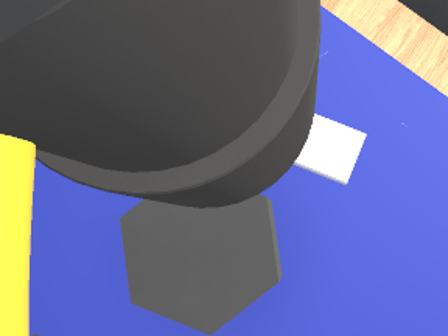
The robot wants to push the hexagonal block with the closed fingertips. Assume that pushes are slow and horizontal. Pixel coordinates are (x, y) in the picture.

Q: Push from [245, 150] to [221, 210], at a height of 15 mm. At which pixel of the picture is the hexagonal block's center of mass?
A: [206, 248]

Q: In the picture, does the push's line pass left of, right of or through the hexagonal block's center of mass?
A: Through it

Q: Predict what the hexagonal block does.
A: It slides along with almost no turn.
